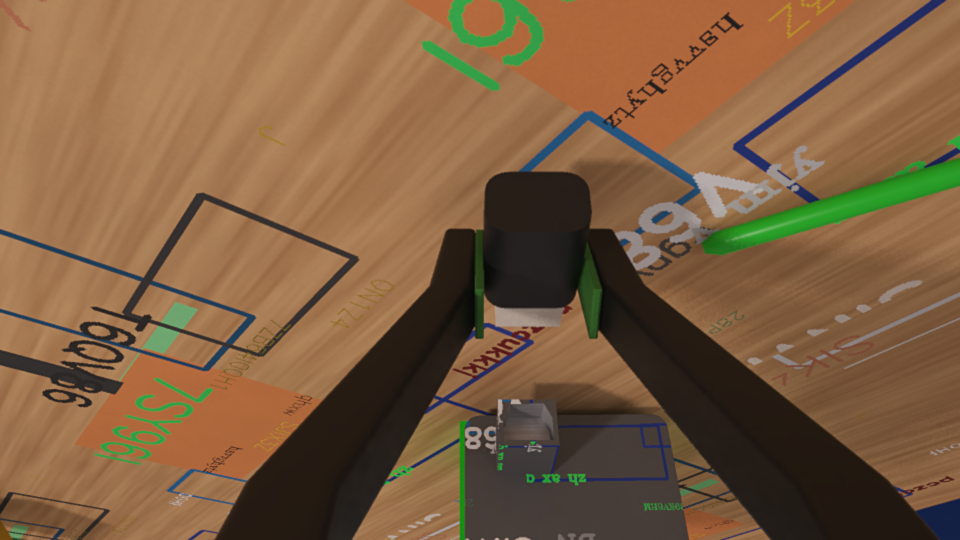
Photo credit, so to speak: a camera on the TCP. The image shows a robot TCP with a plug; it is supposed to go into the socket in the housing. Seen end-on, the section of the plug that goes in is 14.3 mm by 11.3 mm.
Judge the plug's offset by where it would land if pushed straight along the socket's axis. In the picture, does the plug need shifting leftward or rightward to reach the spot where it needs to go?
It needs shifting rightward.

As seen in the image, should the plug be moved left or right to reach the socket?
Right

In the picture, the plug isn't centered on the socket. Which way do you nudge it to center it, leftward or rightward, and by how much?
Rightward, 4.3 mm

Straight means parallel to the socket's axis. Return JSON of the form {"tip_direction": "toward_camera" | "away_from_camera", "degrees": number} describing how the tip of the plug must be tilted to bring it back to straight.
{"tip_direction": "toward_camera", "degrees": 4}

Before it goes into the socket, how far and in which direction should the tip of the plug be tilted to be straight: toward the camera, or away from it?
4° toward the camera

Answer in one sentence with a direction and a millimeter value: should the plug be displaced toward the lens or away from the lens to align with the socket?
It should be displaced 2.0 mm away from the lens.
